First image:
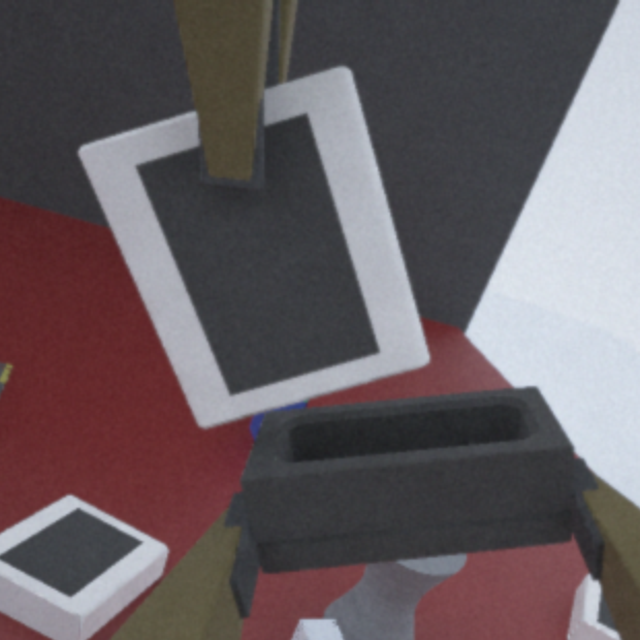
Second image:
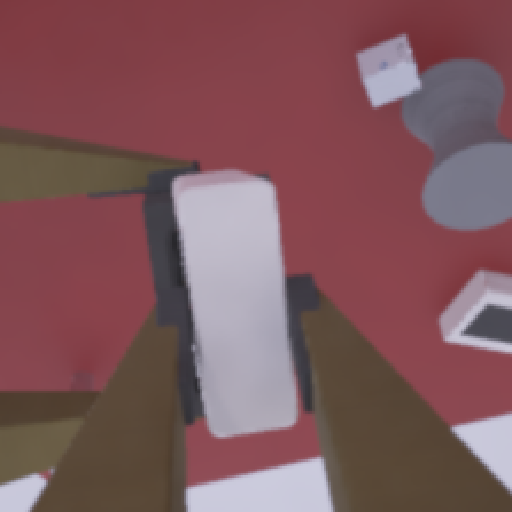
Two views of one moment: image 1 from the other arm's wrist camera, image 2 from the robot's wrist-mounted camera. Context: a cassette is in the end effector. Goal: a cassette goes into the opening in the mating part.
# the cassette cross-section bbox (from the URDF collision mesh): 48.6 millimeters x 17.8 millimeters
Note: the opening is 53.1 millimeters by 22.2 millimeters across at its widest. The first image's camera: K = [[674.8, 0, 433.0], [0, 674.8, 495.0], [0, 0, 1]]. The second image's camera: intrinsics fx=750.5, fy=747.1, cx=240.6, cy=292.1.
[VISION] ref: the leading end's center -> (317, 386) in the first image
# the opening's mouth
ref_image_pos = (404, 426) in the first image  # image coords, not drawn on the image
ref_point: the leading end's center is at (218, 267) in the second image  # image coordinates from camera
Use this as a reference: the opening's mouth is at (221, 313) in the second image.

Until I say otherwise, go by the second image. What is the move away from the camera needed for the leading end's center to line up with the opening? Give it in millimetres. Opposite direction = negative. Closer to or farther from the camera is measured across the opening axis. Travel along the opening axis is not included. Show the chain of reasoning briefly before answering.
The second image: leading end at (218, 267), opening at (221, 313)
The first image: leading end at (317, 386), opening at (404, 426)
Let g be the gap along the axis, d the offset away from the second image's camera, and s the offset to the right in the second image
s ≈ 0.1 mm
In the second image it looks -11.7 mm out along the axis: 0.41 g + 0.91 d = -11.7
In the first image it looks 10.1 mm out along the axis: 0.92 g - 0.02 d + 0.39 s = 10.1
Solving: g = 10.6 mm, d = -17.6 mm
Answer: 17.6
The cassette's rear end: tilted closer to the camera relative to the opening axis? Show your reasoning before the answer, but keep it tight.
Leading end at (218, 267)
50 mm back along its center line: (239, 310)
If it were straight, that would be at (223, 357)
The difference has a component of 43.8 px closer to the camera
At about 4.67 px/mm, that's 43.8 / 4.67 = 9.4 mm
Its rear end leans asin(9.4 / 50) = 11° that way, so its leading end points farther from the camera
Answer: Yes
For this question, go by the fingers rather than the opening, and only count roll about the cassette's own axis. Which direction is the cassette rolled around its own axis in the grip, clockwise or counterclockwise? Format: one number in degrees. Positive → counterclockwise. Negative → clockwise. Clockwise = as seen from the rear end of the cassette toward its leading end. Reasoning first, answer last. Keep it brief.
Across its leading end, its midline runs from (186, 272) to (250, 263)
Square in the fingers, that would run from (186, 271) to (250, 264)
So it's rolled about 1° counterclockwise
Answer: 1
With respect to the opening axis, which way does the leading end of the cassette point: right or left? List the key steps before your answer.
Leading end at (218, 267)
50 mm back along its center line: (239, 310)
If it were straight, that would be at (223, 357)
The difference has a component of 18.7 px right
At about 5.2 px/mm, that's 18.7 / 5.2 = 3.6 mm
Its rear end leans asin(3.6 / 50) = 4° that way, so its leading end points left
Answer: Left
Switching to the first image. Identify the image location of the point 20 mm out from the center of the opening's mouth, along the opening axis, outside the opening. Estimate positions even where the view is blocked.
(395, 336)
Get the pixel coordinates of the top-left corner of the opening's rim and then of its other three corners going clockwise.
(288, 418), (516, 396), (536, 435), (276, 461)
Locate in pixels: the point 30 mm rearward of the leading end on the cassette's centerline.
(265, 240)
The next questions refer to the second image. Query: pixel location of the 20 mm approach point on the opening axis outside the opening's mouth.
(222, 345)
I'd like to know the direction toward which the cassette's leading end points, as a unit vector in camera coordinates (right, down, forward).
[-0.11, -0.19, 0.97]
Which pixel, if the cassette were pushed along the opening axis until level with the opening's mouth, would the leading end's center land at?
(217, 254)
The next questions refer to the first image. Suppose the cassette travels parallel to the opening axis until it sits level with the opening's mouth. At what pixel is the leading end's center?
(324, 432)
